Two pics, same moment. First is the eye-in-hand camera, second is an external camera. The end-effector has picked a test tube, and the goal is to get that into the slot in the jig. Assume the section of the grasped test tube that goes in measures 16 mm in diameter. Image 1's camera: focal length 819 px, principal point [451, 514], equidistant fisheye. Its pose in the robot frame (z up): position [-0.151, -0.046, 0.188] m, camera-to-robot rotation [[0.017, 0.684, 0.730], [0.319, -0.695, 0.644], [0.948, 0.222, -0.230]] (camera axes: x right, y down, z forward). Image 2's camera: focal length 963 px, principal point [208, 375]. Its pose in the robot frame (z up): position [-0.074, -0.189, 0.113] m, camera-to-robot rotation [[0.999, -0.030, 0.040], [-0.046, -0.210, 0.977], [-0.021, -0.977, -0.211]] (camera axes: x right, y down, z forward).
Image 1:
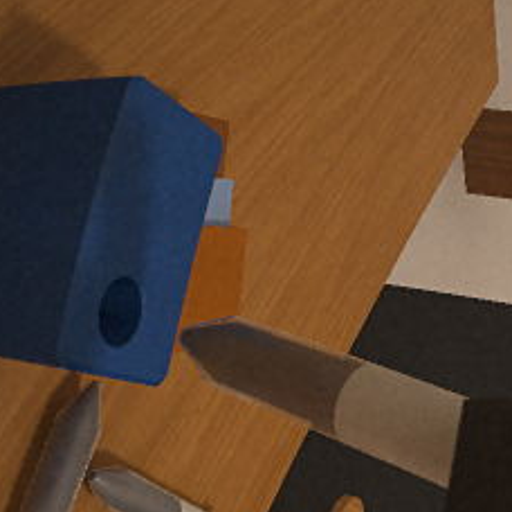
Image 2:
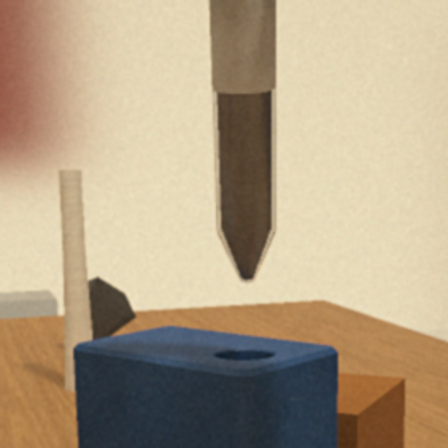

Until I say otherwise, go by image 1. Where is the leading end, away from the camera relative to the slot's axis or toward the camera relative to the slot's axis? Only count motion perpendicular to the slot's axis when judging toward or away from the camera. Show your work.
Image 1: leading end at [184, 335], slot at [122, 312]
Image 2: leading end at [247, 280], slot at [244, 354]
Let g be the gap along the axis, d the offset away from image 1's camera, and s the offset downward in image 1
s ≈ 3.3 mm
In image 1 it looks 14.8 mm out along the axis: 0.78 g + 0.62 d - 0.01 s = 14.8
In image 2 it looks 20.2 mm out along the axis: 0.98 g + 0.16 d - 0.11 s = 20.2
Solving: g = 21.5 mm, d = -3.1 mm
Answer: Toward
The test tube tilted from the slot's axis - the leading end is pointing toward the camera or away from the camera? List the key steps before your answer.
If it were straight, the test tube would be seen about 56° from end-on
It's seen about 44° from end-on
Its back end leans 56 - 44 = 12° toward the camera, so its leading end points away from the camera
Answer: Away
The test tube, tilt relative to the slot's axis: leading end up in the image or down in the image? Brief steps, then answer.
Leading end at [184, 335]
50 mm back along its center line: [355, 402]
If it were straight, that would be at [388, 370]
The difference has a component of 35.7 px down in the image
At about 5.11 px/mm, that's 35.7 / 5.11 = 7.0 mm
Its back end leans asin(7.0 / 50) = 8° that way, so its leading end points up in the image
Answer: Up
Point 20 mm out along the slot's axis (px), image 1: [188, 321]
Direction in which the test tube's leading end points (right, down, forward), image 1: [-0.83, -0.37, 0.41]
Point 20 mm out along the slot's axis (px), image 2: [243, 283]
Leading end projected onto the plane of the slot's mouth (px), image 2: [248, 357]
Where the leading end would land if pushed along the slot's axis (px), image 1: [112, 324]
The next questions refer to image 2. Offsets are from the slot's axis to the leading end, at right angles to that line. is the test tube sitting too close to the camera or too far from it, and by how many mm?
too close to the camera, 4.4 mm
